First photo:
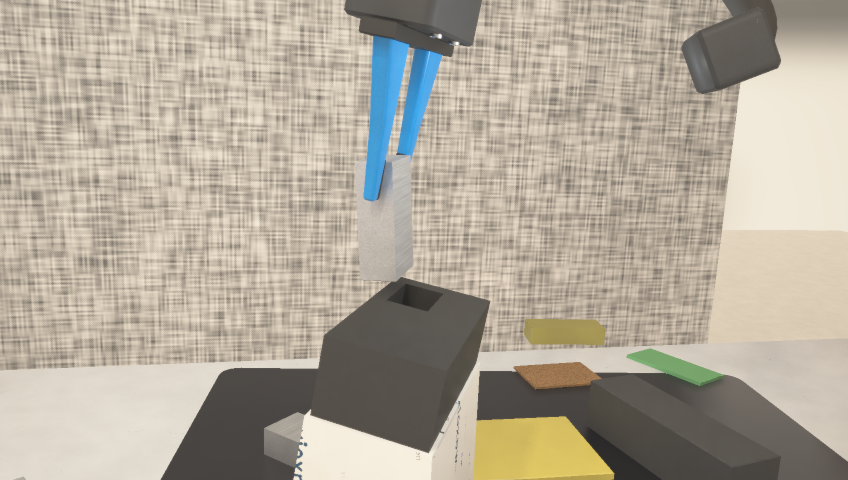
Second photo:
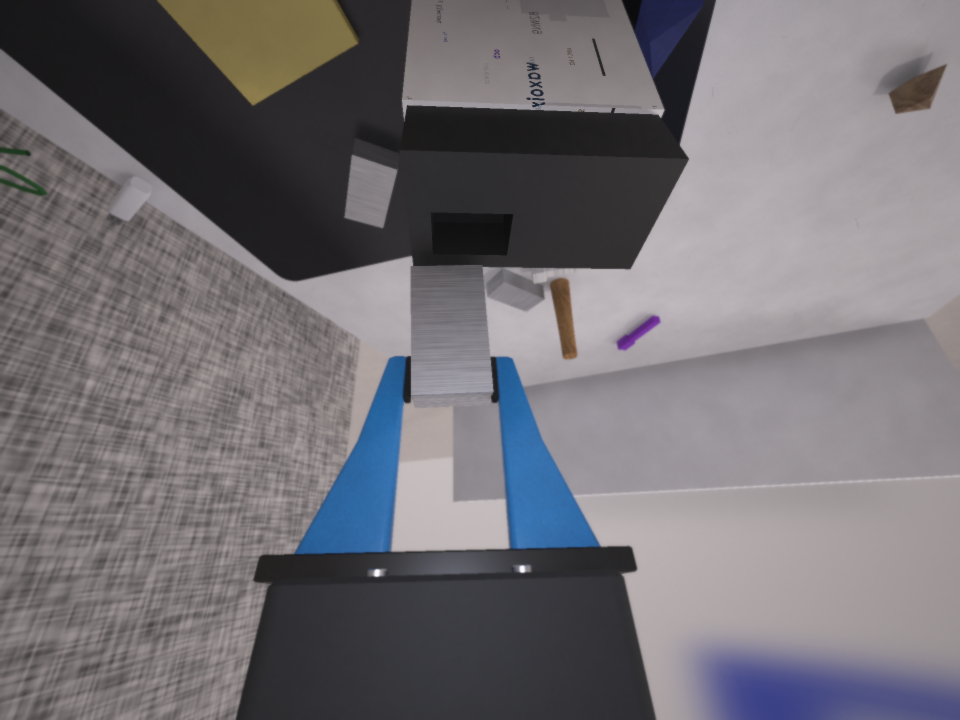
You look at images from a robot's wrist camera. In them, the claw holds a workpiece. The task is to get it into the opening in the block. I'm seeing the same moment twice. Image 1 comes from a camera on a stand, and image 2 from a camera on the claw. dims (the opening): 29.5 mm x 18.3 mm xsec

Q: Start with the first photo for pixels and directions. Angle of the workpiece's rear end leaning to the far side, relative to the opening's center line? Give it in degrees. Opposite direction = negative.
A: 0
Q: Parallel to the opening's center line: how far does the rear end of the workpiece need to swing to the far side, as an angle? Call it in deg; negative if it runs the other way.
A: 0
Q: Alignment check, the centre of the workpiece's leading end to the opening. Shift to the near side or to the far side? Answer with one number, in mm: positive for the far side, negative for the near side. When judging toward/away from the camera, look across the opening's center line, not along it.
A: -13.0
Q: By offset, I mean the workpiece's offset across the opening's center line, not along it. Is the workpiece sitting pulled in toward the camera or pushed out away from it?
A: Pushed out away from the camera, 13.0 mm.
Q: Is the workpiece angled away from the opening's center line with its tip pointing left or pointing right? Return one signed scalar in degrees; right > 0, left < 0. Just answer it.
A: 12
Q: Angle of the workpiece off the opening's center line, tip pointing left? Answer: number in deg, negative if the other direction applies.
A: -12
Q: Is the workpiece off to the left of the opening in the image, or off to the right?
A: It's off to the left.
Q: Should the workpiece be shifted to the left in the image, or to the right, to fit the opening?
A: It should be shifted to the right.
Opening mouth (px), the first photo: (416, 296)
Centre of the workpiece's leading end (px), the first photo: (387, 272)
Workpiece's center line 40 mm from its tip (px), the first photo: (384, 185)
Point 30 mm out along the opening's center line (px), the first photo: (429, 231)
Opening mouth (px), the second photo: (471, 235)
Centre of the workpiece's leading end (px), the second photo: (447, 277)
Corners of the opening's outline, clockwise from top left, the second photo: (430, 212), (513, 214), (506, 255), (433, 254)
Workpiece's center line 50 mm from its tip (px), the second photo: (452, 395)
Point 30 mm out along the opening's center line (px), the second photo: (473, 292)
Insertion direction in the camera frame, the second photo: [-0.03, -0.83, 0.55]
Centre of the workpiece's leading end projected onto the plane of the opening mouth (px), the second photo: (447, 270)
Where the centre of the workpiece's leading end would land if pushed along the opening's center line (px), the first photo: (385, 281)
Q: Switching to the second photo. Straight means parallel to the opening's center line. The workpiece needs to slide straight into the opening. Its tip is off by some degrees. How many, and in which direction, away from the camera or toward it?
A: 12 degrees, toward the camera.
